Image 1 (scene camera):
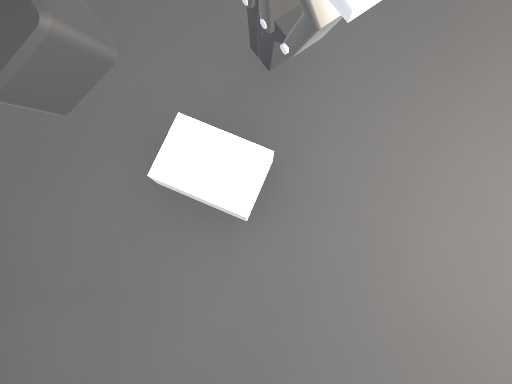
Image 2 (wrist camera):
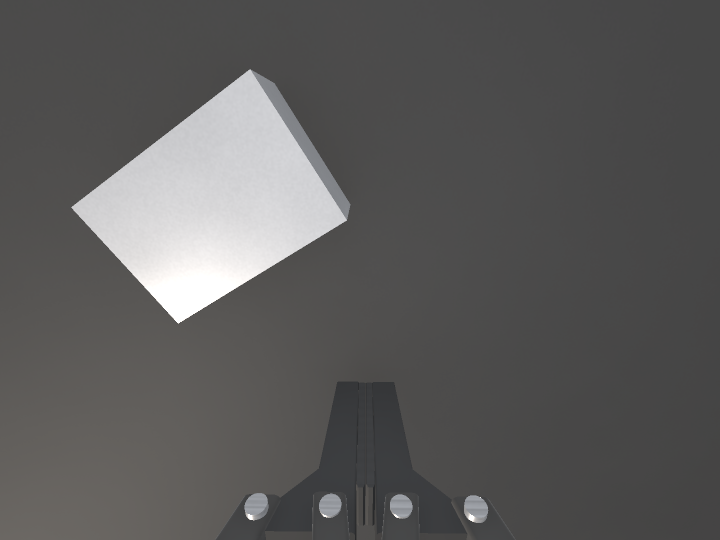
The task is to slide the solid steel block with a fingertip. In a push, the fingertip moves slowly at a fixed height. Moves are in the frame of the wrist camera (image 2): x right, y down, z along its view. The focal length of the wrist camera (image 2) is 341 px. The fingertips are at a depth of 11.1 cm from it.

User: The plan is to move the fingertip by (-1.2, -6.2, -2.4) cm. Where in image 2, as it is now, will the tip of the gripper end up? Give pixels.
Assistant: (318, 188)

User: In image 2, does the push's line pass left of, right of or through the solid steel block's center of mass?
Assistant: Right of it

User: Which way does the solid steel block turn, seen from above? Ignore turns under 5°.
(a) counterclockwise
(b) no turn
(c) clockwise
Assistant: a
